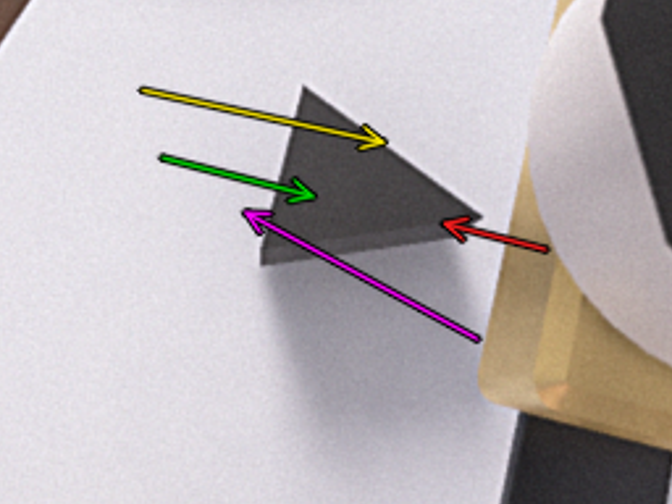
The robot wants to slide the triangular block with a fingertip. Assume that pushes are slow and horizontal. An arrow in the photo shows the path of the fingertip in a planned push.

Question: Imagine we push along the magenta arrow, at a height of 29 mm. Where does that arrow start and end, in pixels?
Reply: From (477, 339) to (246, 213)

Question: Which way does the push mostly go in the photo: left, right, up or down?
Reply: left

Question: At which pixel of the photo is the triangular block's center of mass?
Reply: (343, 196)

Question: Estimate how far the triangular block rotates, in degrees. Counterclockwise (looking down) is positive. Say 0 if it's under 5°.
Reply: -30
